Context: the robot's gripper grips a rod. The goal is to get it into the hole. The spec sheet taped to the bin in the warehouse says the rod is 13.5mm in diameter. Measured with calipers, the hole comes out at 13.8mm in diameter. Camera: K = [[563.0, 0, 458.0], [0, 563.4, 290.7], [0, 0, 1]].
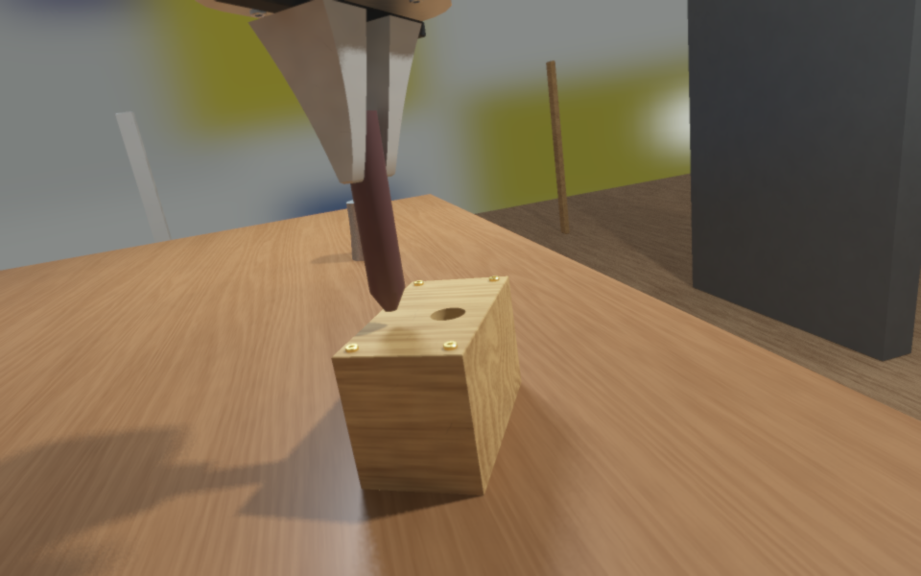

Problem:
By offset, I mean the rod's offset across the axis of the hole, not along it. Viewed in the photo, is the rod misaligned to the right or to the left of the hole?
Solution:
Left
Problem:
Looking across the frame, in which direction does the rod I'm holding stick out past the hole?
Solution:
To the left.
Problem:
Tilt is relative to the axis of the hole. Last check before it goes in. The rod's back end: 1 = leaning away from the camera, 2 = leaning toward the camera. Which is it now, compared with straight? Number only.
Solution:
1
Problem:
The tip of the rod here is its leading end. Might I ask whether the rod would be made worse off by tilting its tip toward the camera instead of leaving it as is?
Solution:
Yes
